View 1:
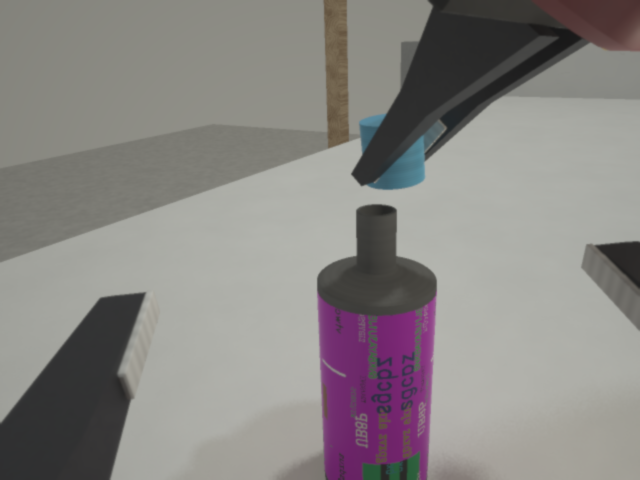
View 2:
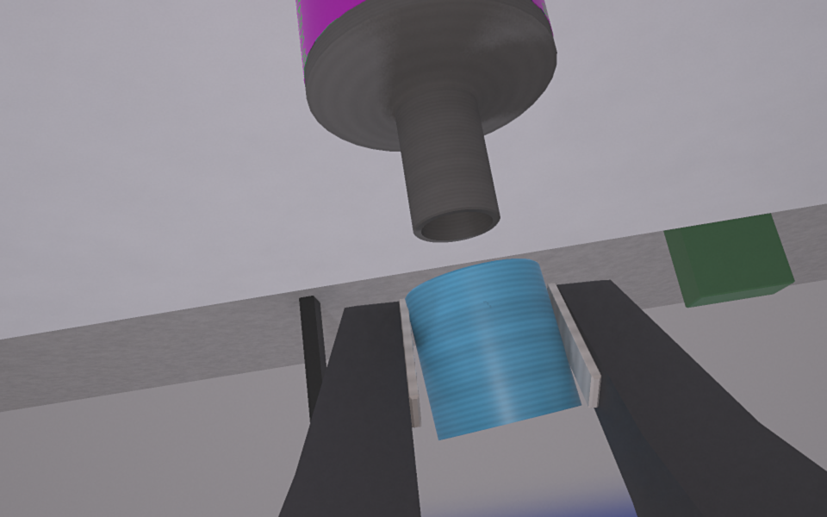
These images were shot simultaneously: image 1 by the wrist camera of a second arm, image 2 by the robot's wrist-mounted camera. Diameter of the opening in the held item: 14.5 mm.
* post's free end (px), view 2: x=457, y=226
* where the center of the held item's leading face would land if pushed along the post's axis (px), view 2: x=458, y=210
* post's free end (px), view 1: x=376, y=209
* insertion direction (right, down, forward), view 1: [0.04, 0.93, 0.36]
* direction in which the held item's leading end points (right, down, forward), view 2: [-0.23, -0.93, 0.27]
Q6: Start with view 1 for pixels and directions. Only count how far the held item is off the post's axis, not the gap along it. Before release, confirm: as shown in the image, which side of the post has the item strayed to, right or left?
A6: Right
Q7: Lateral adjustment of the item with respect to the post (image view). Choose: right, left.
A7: Left
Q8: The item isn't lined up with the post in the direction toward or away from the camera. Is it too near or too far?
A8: Too near
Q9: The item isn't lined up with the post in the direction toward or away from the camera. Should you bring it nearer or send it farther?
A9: Farther
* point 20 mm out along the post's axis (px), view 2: x=482, y=365
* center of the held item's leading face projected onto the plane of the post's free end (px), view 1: x=394, y=212
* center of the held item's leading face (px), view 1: x=394, y=180
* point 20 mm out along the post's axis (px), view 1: x=376, y=145
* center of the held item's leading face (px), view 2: x=471, y=281
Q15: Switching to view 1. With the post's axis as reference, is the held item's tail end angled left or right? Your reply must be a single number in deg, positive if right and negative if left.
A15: -5
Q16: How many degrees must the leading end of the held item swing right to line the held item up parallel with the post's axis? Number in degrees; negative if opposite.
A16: -5
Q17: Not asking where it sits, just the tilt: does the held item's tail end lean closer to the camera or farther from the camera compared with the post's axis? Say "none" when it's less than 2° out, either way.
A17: closer
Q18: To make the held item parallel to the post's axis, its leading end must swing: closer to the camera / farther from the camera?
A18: closer
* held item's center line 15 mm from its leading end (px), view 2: x=502, y=398
